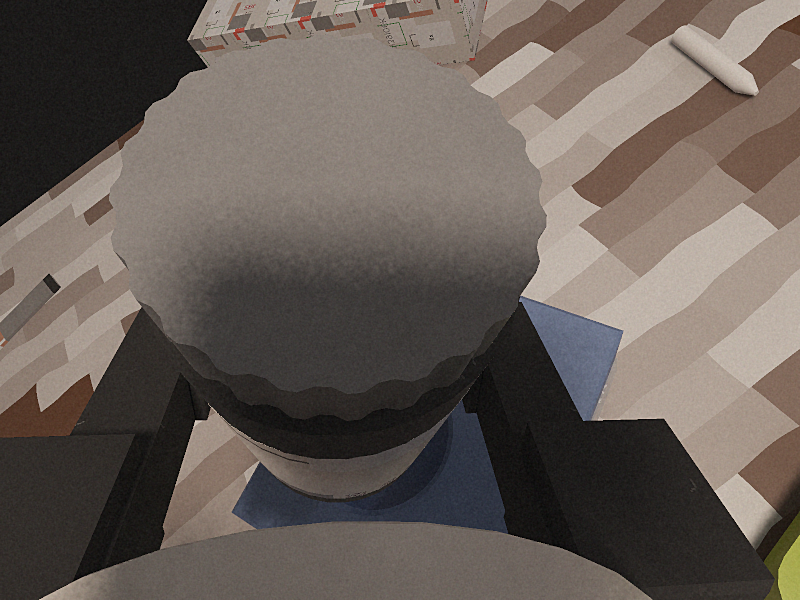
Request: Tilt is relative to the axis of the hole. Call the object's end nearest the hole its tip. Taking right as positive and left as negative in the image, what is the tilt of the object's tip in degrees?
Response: -20°
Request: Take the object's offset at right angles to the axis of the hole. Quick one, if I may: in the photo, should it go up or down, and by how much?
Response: Up, 1 mm
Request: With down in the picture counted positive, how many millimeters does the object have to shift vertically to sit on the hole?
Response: -1 mm
